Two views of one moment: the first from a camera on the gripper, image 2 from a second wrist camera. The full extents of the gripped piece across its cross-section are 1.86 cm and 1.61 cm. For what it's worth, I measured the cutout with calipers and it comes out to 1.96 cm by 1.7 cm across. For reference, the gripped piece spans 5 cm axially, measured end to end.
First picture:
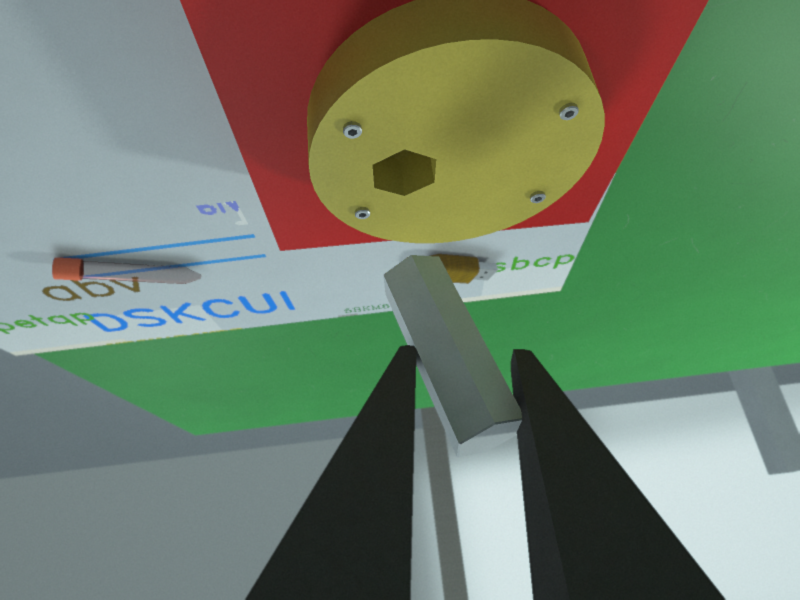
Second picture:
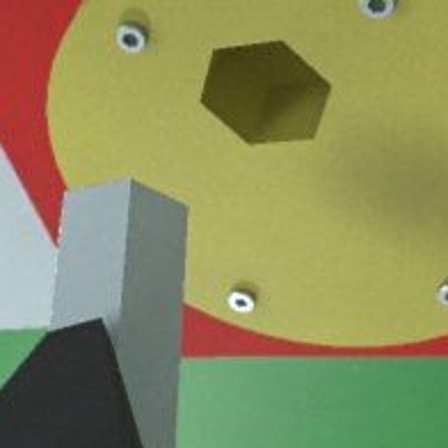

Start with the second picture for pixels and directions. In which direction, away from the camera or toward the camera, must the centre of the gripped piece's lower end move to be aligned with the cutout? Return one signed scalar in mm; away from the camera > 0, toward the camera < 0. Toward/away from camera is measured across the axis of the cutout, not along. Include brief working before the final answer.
The second picture: tip at [122, 216], cutout at [264, 94]
The first picture: tip at [411, 274], cutout at [404, 174]
Let g be the gap along the axis, d the offset away from the second picture's camera, and s the offset to the right in the second picture
s ≈ -11.8 mm
In the second picture it looks 20.7 mm out along the axis: 0.66 g + 0.75 d + 0.04 s = 20.7
In the first picture it looks -1.9 mm across the axis (right is positive): 0.77 d + 0.64 s = -1.9
Solving: g = 23.7 mm, d = 7.3 mm
Answer: -7.3
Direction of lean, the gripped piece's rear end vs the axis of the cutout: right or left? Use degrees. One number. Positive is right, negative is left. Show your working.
Tip at [122, 216]
10 mm back along its center line: [117, 281]
If it were straight, that would be at [99, 270]
The difference has a component of 20.3 px right
At about 7.81 px/mm, that's 20.3 / 7.81 = 2.6 mm
Its rear end leans asin(2.6 / 10) = 15° that way, so its tip points left
Answer: +15
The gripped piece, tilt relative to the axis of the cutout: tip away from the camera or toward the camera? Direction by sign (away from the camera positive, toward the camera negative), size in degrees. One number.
-8
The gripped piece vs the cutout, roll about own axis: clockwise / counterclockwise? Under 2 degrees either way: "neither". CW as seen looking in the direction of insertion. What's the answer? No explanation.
neither
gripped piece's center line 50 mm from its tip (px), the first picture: [490, 438]
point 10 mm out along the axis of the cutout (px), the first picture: [408, 204]
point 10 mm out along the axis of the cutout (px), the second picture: [247, 142]
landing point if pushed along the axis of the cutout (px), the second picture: [172, 101]
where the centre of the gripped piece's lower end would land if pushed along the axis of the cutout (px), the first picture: [402, 204]
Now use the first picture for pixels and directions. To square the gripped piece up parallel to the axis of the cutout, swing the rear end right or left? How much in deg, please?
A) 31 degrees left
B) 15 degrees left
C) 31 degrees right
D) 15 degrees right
B
